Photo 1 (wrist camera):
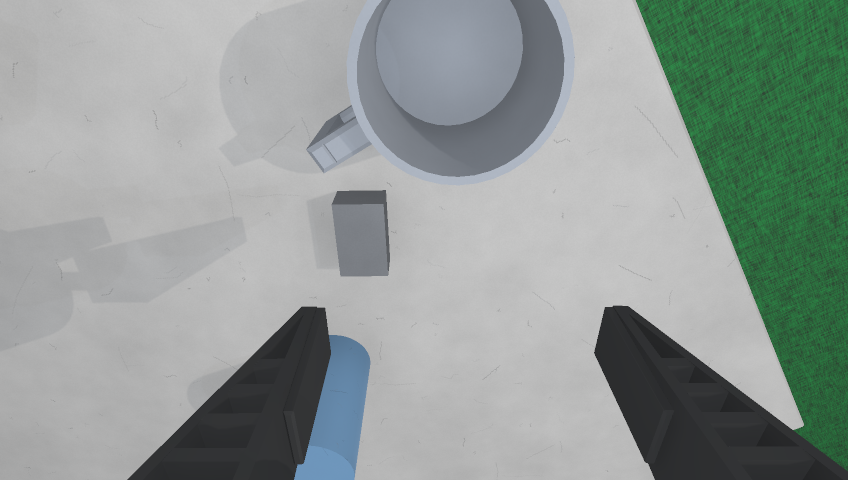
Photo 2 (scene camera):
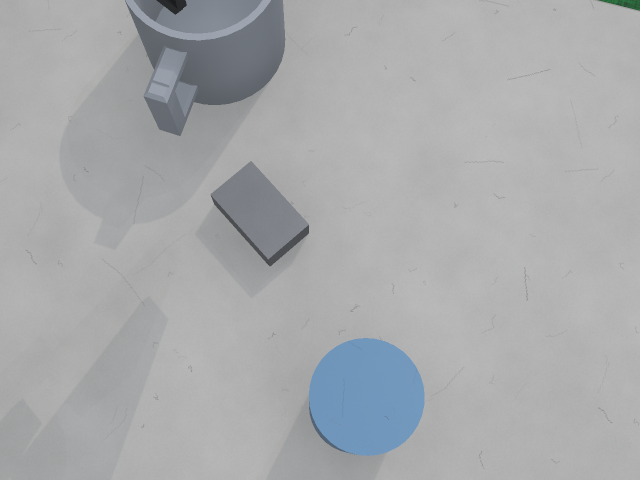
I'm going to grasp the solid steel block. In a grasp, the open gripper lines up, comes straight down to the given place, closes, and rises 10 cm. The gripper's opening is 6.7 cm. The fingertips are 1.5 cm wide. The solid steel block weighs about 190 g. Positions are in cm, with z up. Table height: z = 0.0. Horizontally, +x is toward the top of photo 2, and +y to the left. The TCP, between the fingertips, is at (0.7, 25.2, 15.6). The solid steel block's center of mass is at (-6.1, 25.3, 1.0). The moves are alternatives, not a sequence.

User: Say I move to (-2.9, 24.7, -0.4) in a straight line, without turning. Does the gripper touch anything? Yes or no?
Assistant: Yes

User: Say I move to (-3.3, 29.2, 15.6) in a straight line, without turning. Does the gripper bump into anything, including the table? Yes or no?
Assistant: No

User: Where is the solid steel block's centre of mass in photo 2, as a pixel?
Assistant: (260, 214)

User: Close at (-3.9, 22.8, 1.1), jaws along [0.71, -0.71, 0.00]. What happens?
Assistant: A finger hits the solid steel block on the way in.

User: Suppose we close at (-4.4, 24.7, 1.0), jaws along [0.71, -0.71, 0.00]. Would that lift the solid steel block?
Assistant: Yes.

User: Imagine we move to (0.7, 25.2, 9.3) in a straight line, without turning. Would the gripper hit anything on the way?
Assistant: No

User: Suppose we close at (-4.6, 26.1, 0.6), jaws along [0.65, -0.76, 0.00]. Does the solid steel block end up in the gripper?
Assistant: Yes.

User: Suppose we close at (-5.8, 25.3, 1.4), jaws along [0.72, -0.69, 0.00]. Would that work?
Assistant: Yes.

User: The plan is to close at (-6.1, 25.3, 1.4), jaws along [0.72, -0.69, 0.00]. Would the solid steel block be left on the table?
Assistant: No.

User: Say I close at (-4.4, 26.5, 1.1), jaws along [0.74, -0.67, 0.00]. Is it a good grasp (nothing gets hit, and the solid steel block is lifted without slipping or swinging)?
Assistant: Yes

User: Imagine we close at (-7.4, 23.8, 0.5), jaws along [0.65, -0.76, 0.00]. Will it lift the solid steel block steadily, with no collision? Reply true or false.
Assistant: true
